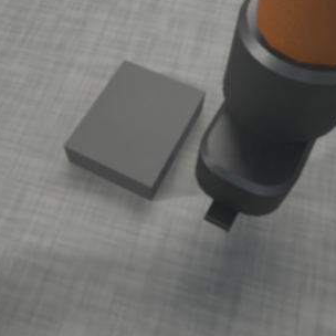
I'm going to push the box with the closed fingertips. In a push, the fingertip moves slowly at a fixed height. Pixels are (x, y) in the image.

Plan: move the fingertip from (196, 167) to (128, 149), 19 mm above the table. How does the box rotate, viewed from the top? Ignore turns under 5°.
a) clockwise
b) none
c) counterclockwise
a
